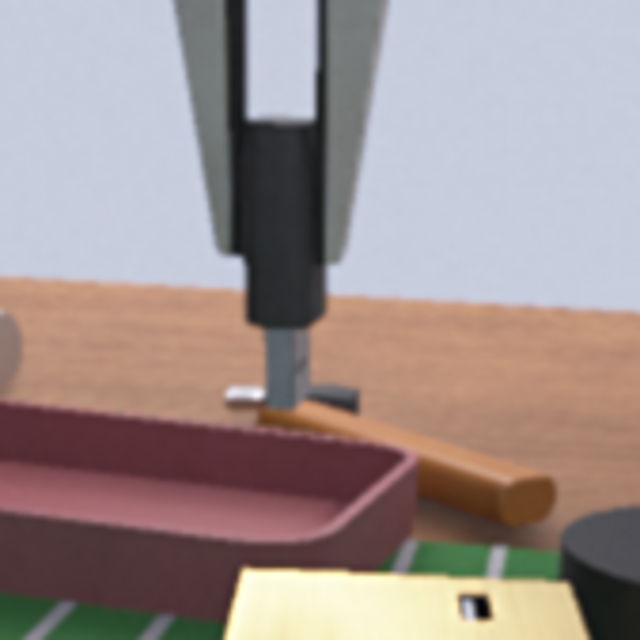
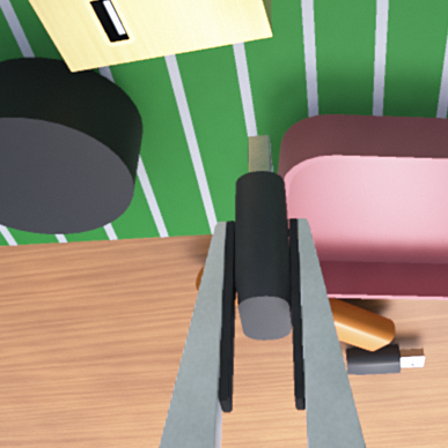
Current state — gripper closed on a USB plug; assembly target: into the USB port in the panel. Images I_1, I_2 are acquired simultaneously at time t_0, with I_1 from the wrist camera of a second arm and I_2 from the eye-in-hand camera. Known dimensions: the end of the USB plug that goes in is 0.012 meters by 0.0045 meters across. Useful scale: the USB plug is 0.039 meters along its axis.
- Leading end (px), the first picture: (288, 402)
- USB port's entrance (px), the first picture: (475, 606)
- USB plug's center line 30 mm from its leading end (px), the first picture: (284, 188)
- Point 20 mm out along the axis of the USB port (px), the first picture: (483, 469)
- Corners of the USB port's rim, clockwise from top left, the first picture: (455, 592), (489, 593), (495, 621), (460, 620)
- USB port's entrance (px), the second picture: (110, 20)
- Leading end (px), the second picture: (260, 152)
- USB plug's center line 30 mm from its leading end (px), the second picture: (264, 274)
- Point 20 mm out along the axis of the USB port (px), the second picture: (95, 84)
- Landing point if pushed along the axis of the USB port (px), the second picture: (260, 81)
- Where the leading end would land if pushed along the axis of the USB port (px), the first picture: (288, 545)

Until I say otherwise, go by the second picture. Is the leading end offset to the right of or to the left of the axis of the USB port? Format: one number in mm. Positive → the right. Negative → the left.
35.8

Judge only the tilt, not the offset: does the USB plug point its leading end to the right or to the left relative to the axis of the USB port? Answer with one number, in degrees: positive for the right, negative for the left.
-1

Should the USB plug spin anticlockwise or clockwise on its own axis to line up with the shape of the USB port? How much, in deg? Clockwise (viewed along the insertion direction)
Anticlockwise, 9°

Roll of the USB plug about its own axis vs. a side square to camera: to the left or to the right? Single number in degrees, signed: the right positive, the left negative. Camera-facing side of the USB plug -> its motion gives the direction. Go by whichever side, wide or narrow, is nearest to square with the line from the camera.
-3

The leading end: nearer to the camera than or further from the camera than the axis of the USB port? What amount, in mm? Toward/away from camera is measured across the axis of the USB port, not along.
Further, 13.7 mm
